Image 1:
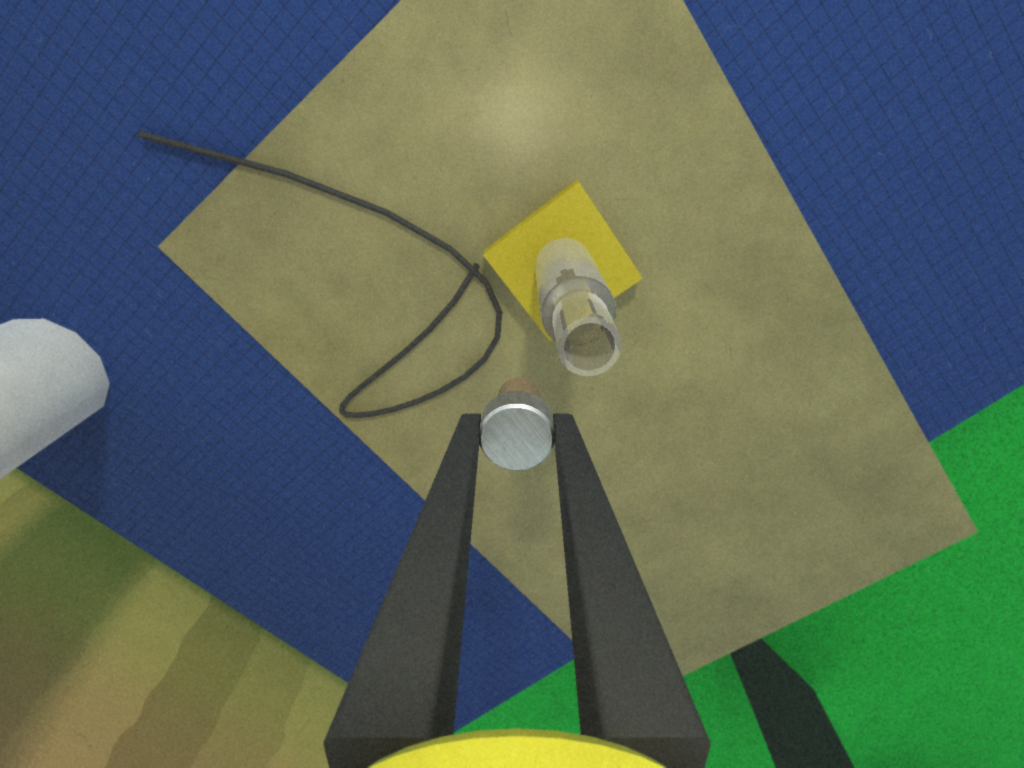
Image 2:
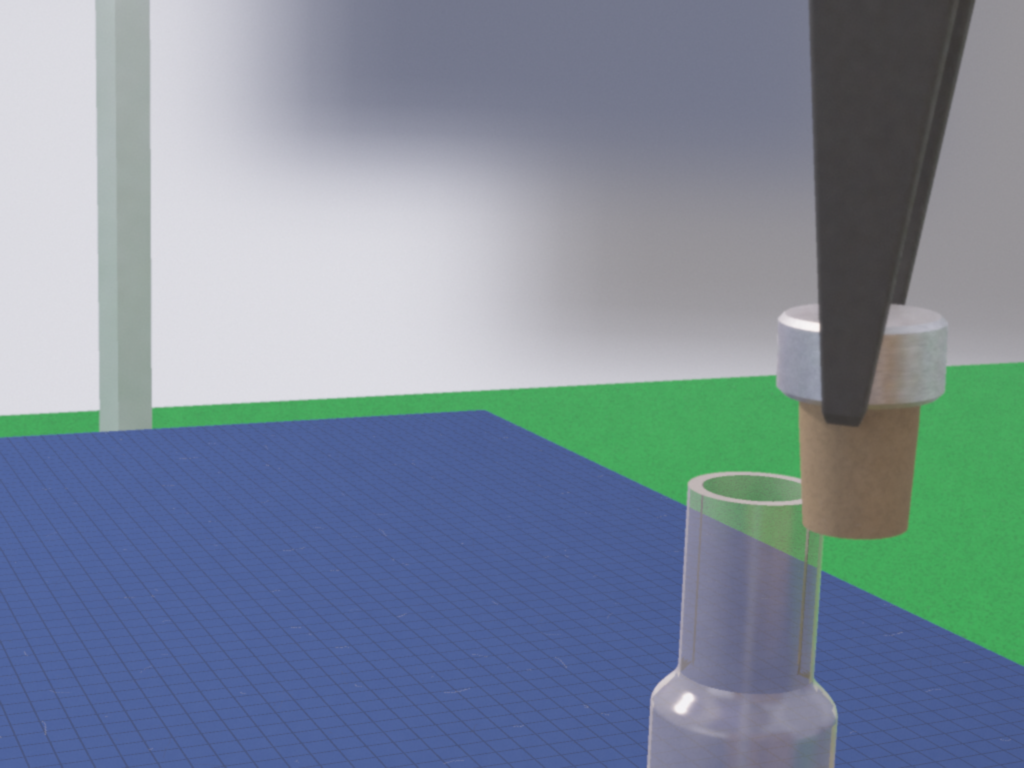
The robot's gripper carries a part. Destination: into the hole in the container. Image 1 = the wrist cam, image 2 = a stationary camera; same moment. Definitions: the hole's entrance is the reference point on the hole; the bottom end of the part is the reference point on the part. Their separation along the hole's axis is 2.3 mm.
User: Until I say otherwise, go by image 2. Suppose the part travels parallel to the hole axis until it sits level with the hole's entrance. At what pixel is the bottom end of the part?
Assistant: (853, 538)

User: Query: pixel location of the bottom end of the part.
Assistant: (854, 524)

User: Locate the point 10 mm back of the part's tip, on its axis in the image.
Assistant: (857, 464)

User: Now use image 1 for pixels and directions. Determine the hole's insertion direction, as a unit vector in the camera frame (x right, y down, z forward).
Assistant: [0.00, -0.42, 0.91]

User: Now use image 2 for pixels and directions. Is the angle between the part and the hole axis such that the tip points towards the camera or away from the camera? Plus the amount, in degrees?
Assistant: 1° away

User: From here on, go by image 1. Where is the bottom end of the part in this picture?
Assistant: (519, 397)

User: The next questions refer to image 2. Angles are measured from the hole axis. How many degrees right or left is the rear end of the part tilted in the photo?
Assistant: 2° left.

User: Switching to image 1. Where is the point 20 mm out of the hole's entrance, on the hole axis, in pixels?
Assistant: (596, 367)

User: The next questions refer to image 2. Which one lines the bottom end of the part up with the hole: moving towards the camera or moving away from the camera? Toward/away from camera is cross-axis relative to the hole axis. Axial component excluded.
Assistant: Away

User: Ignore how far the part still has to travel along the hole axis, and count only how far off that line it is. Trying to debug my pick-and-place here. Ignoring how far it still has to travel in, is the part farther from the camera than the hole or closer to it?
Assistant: Closer

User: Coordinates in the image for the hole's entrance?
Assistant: (756, 488)

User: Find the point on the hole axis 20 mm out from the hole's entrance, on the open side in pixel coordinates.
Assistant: (763, 379)

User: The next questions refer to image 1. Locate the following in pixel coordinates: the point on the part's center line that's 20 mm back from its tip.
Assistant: (517, 420)

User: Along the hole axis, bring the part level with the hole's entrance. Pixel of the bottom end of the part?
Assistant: (518, 394)

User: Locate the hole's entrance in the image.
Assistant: (589, 347)
